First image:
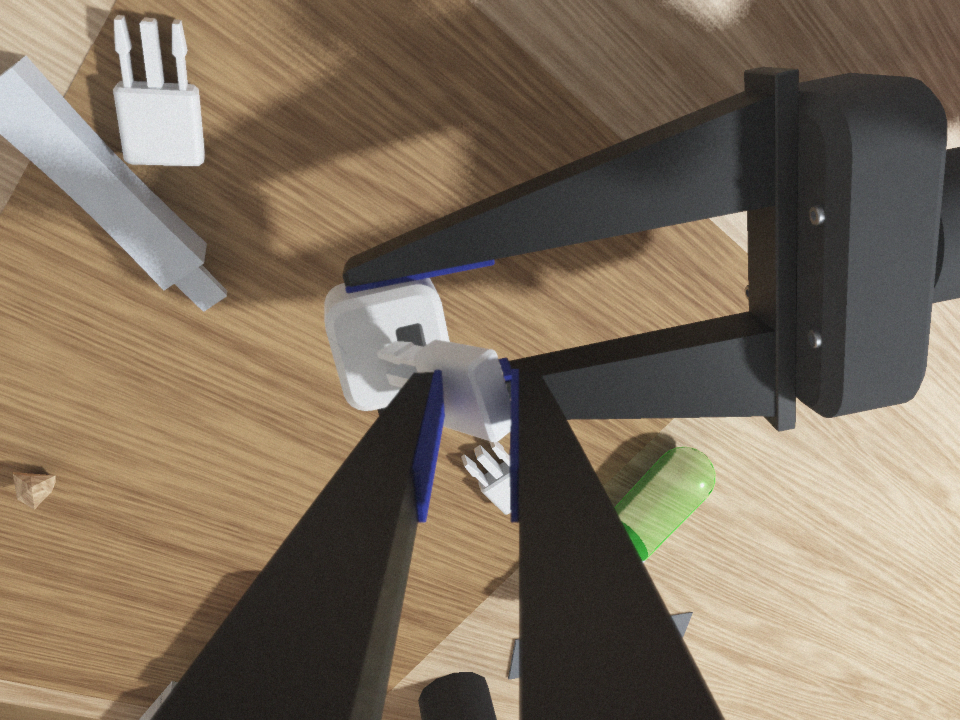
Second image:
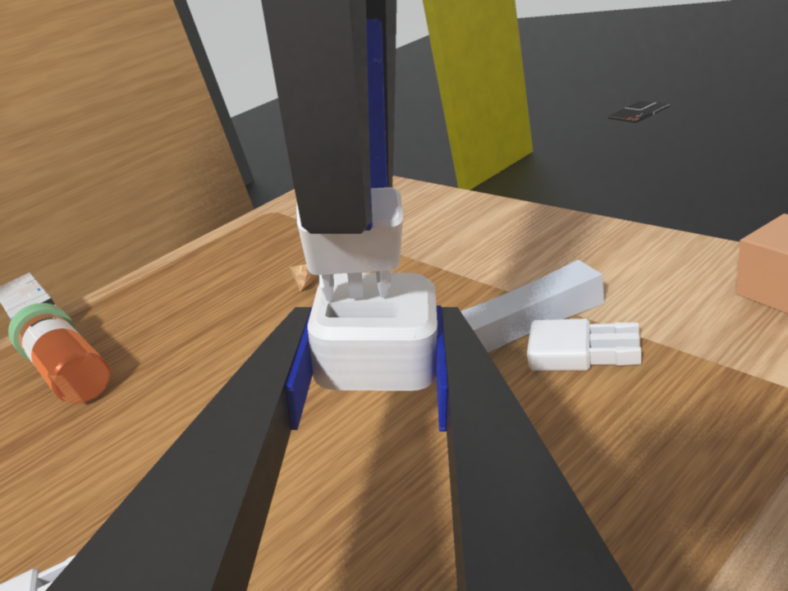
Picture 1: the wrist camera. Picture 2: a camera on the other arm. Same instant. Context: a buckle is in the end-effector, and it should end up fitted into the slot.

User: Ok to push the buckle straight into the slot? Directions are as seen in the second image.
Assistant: No. Swing the buckle's rear end 33° to the far side, pivoting on its tip. Twist it 7° clockwise, as seen from its rear end. Shift the buckle 1.3 mm right and 6.2 mm to the near side. Then guide it straight in.
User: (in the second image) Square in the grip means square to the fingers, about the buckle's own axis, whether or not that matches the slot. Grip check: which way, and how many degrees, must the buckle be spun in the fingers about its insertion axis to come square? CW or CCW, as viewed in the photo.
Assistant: CW 20°
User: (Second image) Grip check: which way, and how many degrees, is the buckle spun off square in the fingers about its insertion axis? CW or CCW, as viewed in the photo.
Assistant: CCW 20°
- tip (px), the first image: (395, 372)
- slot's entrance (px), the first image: (415, 356)
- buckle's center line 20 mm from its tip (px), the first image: (444, 384)
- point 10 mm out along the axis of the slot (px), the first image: (419, 371)
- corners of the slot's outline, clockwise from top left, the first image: (394, 328), (421, 322), (434, 383), (408, 390)
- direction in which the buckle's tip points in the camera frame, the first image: [-0.68, -0.14, 0.72]
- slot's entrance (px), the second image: (362, 309)
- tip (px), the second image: (355, 287)
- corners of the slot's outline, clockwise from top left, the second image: (328, 301), (398, 302), (397, 317), (324, 317)
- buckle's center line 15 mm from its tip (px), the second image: (353, 260)
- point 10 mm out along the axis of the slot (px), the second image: (360, 275)
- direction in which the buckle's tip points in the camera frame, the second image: [-0.02, 0.42, 0.91]
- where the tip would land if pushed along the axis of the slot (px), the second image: (356, 297)
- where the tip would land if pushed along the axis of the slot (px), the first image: (394, 368)
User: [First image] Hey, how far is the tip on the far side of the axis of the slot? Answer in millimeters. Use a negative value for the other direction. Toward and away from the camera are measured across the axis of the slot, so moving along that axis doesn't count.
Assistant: 1.7
